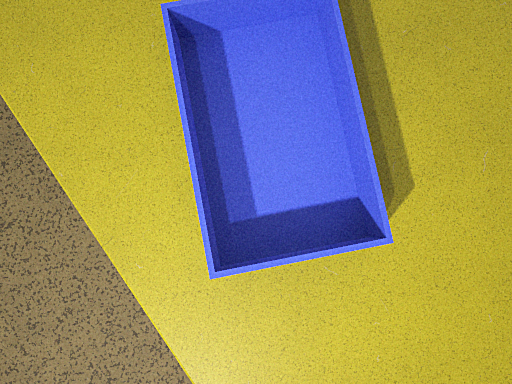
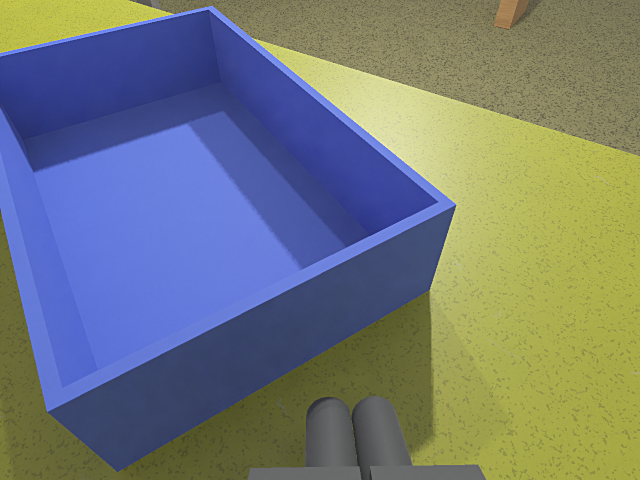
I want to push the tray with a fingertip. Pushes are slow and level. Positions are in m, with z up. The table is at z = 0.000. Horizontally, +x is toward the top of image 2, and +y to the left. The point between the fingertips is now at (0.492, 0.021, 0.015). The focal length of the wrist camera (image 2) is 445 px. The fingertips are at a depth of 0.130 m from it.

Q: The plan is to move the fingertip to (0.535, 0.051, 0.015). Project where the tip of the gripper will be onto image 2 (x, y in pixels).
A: (261, 292)

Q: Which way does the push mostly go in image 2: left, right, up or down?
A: up

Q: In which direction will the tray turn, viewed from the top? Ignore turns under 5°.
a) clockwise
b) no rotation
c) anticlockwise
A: b

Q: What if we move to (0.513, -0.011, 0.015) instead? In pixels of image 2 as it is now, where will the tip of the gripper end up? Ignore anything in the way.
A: (448, 350)

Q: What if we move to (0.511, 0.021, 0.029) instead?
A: (350, 332)

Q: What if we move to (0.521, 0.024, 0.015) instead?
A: (338, 329)
